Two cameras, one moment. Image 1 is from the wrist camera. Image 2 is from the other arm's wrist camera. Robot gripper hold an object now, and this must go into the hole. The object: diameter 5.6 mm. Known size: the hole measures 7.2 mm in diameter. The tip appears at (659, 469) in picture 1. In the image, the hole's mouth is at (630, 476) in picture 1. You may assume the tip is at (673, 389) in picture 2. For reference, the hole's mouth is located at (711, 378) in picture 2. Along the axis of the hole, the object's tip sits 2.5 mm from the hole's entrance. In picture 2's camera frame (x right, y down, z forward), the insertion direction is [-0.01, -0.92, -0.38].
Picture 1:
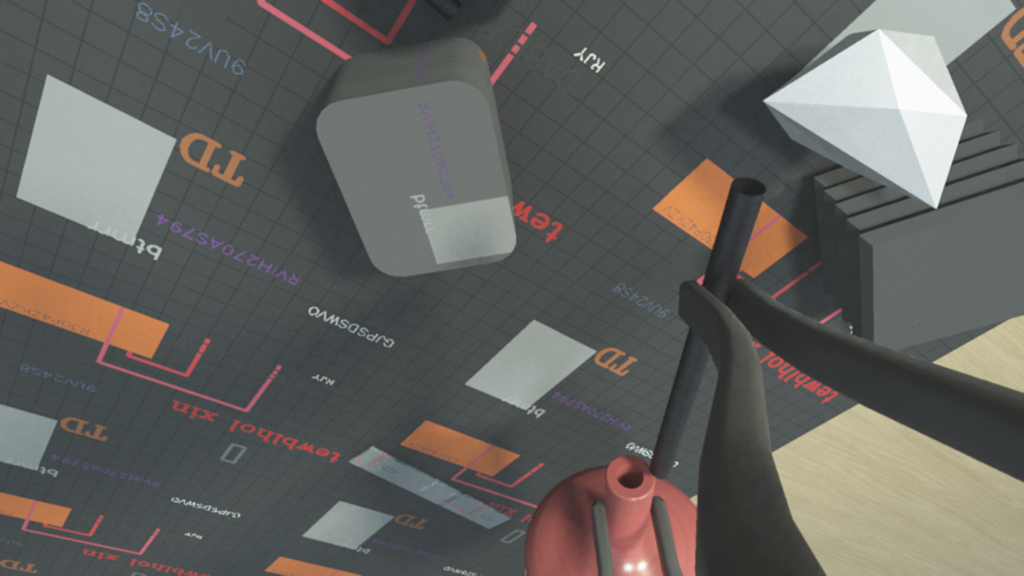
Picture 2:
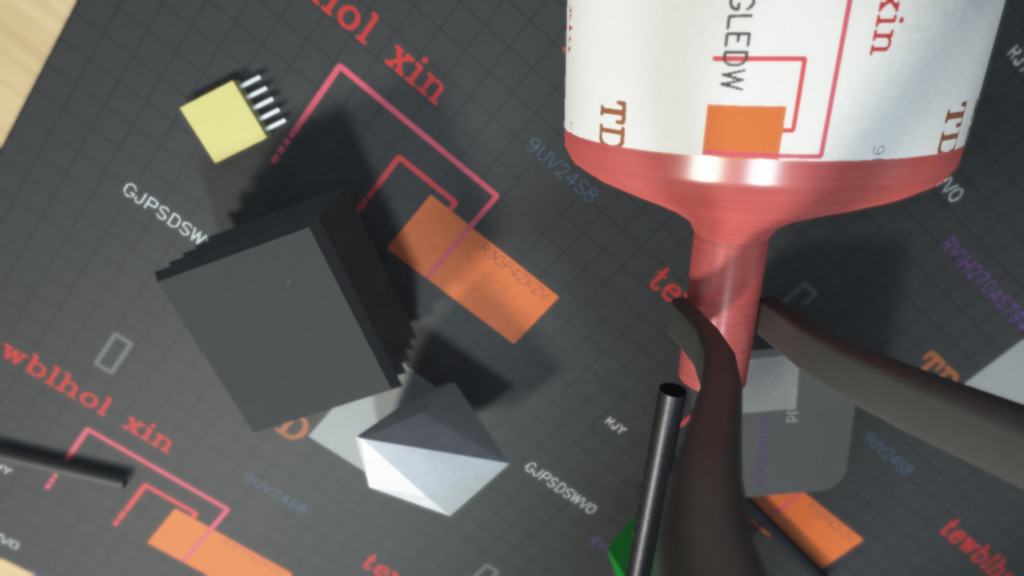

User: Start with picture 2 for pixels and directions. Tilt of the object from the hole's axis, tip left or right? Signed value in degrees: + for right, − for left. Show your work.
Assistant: Tip at (673, 389)
50 mm back along its center line: (639, 569)
If it were straight, that would be at (653, 570)
The difference has a component of 14.5 px left
At about 4.42 px/mm, that's 14.5 / 4.42 = 3.3 mm
Its back end leans asin(3.3 / 50) = 4° that way, so its tip points right
So: +4

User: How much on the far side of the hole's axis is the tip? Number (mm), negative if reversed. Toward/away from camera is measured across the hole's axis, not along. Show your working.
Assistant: Picture 2: tip at (673, 389), hole at (711, 378)
Picture 1: tip at (659, 469), hole at (630, 476)
Let g be the gap along the axis, d the offset away from picture 2's camera, and s the offset to the right in picture 2
s ≈ -7.2 mm
In picture 2 it looks 3.6 mm out along the axis: 0.87 g - 0.5 d - 0.02 s = 3.6
In picture 1 it looks 3.1 mm out along the axis: 0.5 g + 0.7 d - 0.52 s = 3.1
Solving: g = 2.4 mm, d = -2.7 mm
So: -2.7
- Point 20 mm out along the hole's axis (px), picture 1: (635, 433)
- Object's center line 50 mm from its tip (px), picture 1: (700, 340)
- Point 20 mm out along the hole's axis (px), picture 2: (700, 458)
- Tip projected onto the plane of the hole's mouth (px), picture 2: (674, 379)
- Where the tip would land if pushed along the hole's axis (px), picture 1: (658, 474)
